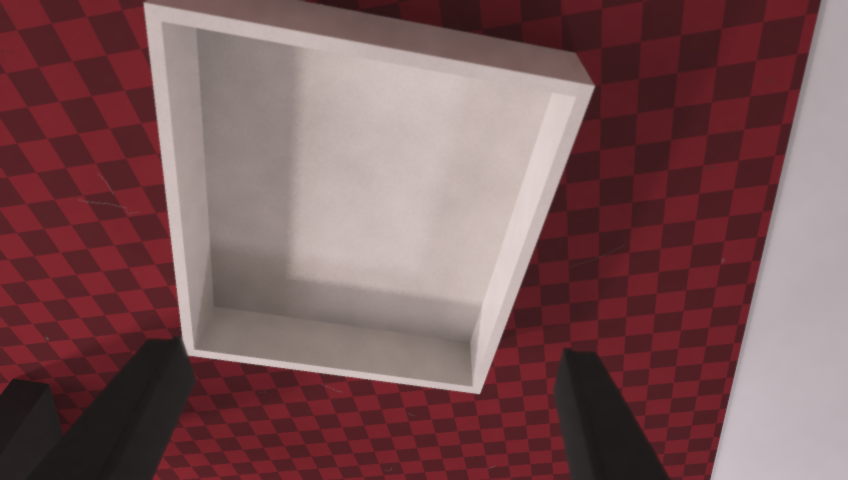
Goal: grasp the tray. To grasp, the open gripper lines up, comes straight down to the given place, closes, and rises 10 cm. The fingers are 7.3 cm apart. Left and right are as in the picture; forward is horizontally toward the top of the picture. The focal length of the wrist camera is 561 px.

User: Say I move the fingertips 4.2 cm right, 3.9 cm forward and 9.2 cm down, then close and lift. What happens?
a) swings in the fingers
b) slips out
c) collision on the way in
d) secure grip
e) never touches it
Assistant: c

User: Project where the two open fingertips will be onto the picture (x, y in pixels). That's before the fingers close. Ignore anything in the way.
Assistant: [414, 22] and [668, 29]

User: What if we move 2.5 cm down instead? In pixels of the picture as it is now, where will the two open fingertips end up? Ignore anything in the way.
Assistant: [228, 276] and [539, 285]

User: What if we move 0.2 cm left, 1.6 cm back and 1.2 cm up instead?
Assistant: [178, 457] and [546, 469]

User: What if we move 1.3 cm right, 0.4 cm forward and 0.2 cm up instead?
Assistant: [250, 352] and [631, 364]
